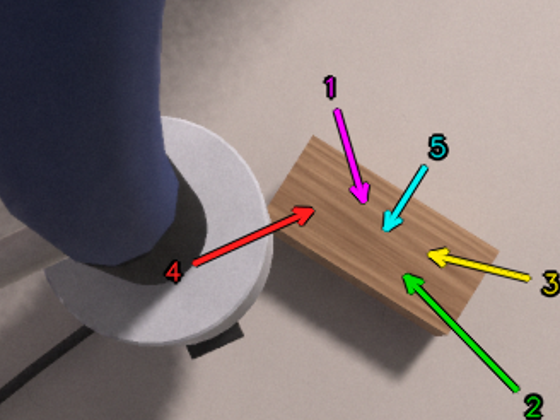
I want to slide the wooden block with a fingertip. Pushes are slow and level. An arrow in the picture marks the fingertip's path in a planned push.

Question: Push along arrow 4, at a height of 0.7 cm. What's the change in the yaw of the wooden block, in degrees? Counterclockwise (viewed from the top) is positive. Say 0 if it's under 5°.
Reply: -22
